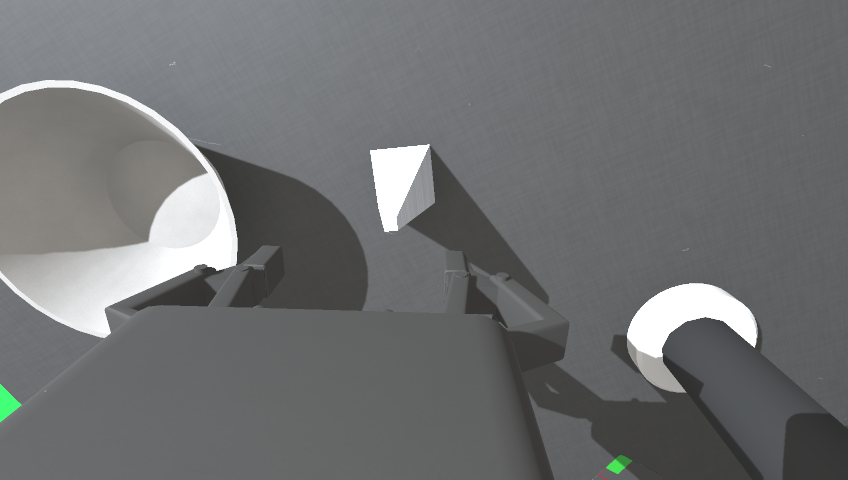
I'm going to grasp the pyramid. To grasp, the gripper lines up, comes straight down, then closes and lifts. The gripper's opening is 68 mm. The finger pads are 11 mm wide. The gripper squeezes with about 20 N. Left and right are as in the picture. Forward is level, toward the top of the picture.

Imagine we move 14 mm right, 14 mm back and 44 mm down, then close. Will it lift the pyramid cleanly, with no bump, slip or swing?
No.

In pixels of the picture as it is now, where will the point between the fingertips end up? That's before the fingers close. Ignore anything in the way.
(402, 252)

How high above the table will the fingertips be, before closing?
84 mm
